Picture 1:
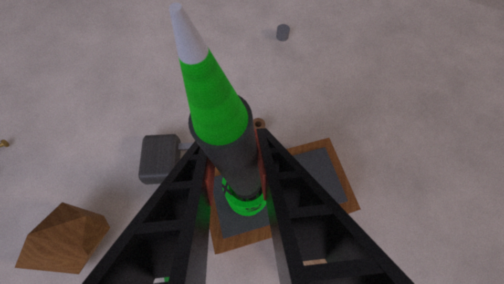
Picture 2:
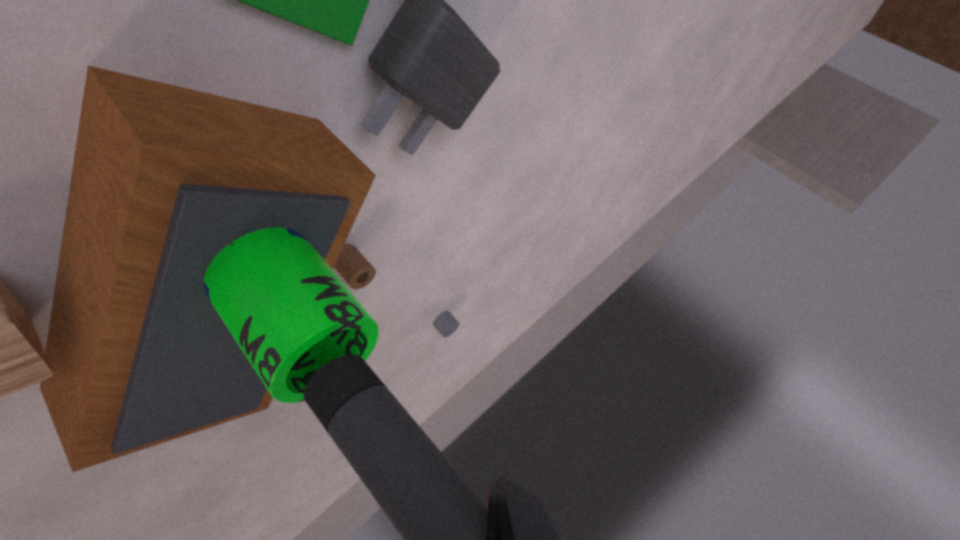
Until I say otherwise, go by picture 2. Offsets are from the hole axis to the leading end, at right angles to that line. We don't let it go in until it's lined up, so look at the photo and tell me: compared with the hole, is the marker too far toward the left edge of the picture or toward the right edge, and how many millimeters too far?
Toward the left edge, 1.5 mm
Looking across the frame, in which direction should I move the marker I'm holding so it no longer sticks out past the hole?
To the right.
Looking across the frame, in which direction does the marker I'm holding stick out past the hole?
To the left.
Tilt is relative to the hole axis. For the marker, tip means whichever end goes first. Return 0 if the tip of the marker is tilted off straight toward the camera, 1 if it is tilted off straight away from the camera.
1
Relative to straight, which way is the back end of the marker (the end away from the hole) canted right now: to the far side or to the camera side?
Camera side
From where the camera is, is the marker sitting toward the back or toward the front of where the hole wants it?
front
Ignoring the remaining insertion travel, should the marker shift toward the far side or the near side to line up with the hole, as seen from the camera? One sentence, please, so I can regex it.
It should shift toward the far side.
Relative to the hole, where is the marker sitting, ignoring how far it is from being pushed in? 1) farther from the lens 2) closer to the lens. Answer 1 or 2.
2
